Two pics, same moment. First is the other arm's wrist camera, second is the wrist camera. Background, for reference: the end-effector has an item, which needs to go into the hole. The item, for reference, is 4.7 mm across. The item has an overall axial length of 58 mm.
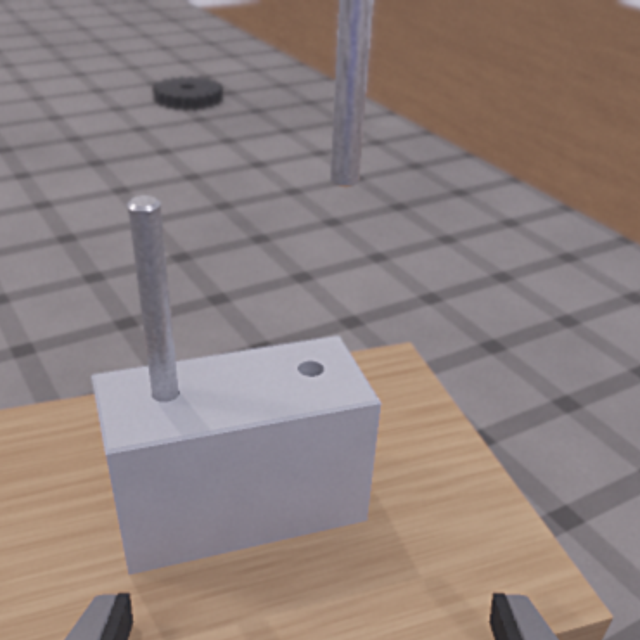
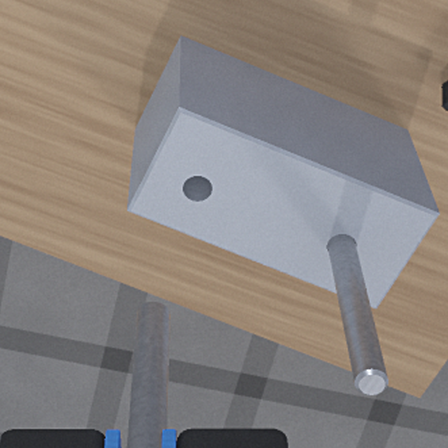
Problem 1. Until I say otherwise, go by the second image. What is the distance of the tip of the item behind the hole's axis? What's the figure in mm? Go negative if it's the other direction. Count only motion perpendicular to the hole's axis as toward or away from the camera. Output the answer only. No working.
1

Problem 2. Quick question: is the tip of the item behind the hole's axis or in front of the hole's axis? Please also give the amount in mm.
1 mm behind

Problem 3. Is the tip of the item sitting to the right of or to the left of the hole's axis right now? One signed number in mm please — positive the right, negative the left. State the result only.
-6

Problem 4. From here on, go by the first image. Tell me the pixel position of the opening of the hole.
(311, 368)

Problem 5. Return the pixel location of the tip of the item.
(344, 182)

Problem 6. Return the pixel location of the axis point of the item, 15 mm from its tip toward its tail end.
(350, 85)

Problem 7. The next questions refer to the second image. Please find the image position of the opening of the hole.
(197, 188)

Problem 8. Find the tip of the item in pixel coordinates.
(153, 313)

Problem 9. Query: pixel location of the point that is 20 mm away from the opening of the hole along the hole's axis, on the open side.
(198, 254)

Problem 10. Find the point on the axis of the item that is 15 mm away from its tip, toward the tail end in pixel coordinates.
(149, 382)

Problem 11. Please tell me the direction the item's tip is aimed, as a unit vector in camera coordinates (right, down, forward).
[0.08, -0.44, 0.89]

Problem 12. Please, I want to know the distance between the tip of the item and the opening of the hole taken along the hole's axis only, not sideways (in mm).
34

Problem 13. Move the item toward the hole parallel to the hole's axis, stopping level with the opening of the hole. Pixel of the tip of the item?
(159, 191)

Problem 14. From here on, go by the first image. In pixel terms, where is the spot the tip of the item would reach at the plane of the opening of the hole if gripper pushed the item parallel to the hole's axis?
(333, 354)

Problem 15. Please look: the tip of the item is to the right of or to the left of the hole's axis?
Right

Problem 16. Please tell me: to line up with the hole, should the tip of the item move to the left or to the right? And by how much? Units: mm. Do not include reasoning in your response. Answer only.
4 mm left
